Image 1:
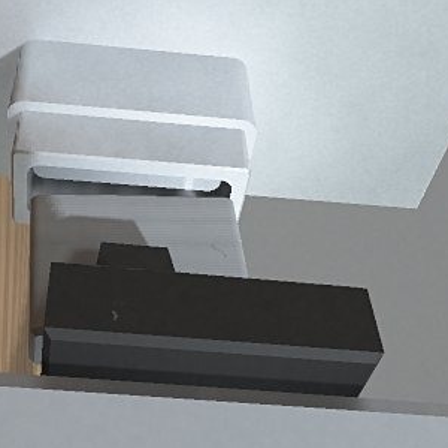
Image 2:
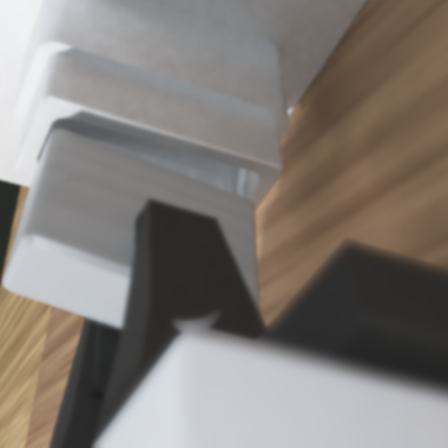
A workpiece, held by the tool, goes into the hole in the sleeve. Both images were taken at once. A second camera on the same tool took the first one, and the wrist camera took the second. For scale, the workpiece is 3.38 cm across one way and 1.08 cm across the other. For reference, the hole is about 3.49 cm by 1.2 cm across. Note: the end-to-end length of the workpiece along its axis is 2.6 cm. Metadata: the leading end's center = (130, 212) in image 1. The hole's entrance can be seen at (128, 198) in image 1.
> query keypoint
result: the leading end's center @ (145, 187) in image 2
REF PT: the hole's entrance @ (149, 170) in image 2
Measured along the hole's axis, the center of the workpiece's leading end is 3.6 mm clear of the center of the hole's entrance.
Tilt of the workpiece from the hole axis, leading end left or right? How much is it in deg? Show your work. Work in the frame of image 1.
Leading end at (130, 212)
10 mm back along its center line: (135, 261)
If it were straight, that would be at (129, 256)
The difference has a component of 5.7 px right
At about 6.22 px/mm, that's 5.7 / 6.22 = 0.9 mm
Its rear end leans asin(0.9 / 10) = 5° that way, so its leading end points left
Answer: left, 5°
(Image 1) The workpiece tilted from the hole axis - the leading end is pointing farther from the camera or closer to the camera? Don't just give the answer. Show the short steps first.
If it were straight, the workpiece would be seen about 45° from end-on
It's seen about 52° from end-on
Its rear end leans 52 - 45 = 7° farther from the camera, so its leading end points closer to the camera
Answer: closer
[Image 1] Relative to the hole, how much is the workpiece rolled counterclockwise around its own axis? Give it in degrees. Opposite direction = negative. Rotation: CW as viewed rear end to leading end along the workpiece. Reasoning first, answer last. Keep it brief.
Across its leading end, its midline runs from (35, 210) to (222, 213)
Matched to the hole, that would run from (35, 212) to (223, 212)
So it's rolled about 1° clockwise
Answer: -1
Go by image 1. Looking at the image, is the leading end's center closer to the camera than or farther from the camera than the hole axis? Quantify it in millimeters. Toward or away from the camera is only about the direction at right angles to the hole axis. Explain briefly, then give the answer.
Image 1: leading end at (130, 212), hole at (128, 198)
Image 2: leading end at (145, 187), hole at (149, 170)
Let g be the gap along the axis, d the offset away from image 1's camera, and s the offset to the right in image 1
s ≈ 0.5 mm
In image 1 it looks 2.3 mm out along the axis: 0.69 g + 0.72 d = 2.3
In image 2 it looks 2.6 mm out along the axis: 0.71 g - 0.68 d - 0.19 s = 2.6
Solving: g = 3.6 mm, d = -0.2 mm
Answer: closer, 0.2 mm
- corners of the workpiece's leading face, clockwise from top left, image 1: (36, 193), (228, 197), (217, 229), (35, 227)
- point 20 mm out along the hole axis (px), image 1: (125, 288)
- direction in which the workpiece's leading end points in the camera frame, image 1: [-0.08, -0.78, 0.62]
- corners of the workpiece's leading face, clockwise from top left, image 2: (58, 129), (250, 201), (225, 240), (39, 172)
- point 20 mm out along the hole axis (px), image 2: (147, 270)
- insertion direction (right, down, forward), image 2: [-0.01, -0.70, 0.72]
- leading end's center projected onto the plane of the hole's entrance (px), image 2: (146, 170)
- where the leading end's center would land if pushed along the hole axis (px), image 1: (131, 197)
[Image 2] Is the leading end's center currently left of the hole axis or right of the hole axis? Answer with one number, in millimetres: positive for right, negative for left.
-0.6
